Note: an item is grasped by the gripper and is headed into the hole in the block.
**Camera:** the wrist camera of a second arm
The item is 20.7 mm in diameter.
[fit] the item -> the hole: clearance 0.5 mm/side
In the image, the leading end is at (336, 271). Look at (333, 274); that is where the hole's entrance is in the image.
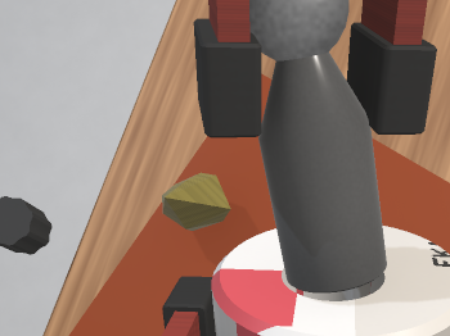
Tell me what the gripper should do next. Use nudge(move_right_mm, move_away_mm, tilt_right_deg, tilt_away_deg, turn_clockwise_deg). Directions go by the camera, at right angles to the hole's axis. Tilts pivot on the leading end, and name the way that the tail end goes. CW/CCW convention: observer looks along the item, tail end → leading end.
nudge(-0.7, 2.3, 10, -5, 0)
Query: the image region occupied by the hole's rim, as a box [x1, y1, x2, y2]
[281, 252, 384, 301]
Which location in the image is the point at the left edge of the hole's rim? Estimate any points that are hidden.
(281, 273)
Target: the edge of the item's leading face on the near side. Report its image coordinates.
(335, 292)
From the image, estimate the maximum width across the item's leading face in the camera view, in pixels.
96 px
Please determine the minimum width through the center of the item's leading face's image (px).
37 px
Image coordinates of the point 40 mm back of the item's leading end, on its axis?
(303, 65)
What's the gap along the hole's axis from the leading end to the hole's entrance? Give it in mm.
2 mm
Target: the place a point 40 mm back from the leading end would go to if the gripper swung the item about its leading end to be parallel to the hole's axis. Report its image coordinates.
(342, 65)
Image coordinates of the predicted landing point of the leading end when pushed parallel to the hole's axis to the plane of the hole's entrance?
(336, 280)
